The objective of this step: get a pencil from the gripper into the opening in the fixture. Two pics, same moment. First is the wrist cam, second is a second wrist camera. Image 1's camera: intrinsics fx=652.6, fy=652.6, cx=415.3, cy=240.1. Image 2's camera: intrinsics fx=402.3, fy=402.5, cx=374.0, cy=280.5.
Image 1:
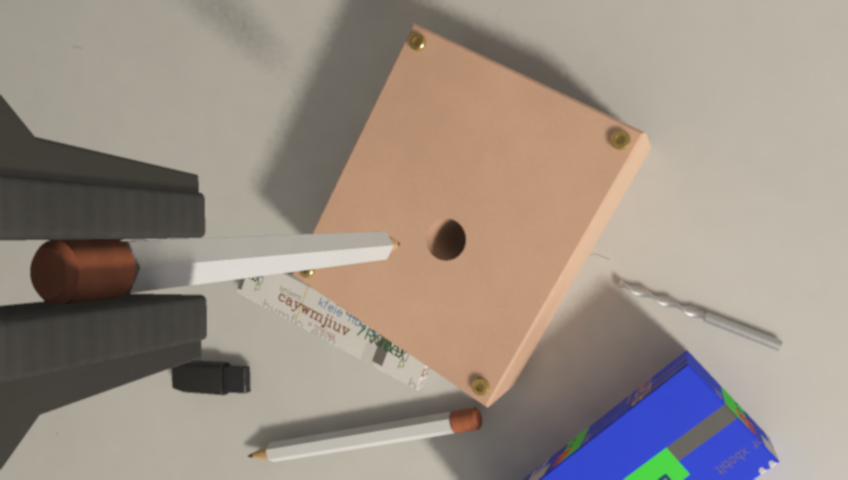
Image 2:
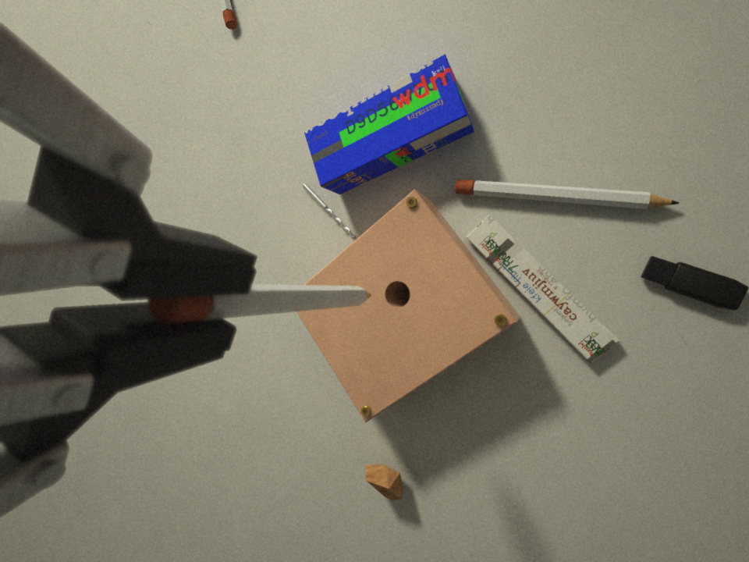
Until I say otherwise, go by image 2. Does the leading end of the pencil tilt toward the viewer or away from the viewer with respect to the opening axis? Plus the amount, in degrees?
Away, 1 degree
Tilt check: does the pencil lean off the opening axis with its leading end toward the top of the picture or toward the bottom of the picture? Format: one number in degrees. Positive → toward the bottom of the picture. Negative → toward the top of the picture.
1
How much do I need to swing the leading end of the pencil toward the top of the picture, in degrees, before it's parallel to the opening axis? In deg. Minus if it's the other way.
1
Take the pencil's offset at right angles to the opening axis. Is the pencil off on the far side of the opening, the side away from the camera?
No
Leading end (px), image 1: (398, 243)
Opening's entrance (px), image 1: (445, 239)
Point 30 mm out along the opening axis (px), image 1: (413, 239)
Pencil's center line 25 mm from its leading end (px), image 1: (360, 247)
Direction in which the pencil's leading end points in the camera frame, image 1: [0.38, -0.03, 0.93]
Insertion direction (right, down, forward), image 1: [0.38, -0.01, 0.92]
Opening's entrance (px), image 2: (397, 294)
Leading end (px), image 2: (370, 295)
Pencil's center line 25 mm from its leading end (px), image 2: (347, 296)
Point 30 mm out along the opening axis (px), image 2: (377, 296)
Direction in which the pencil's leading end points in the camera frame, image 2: [0.38, 0.02, 0.93]
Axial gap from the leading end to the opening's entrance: 4.07 cm
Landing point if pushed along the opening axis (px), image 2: (398, 292)
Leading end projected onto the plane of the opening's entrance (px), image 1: (445, 242)
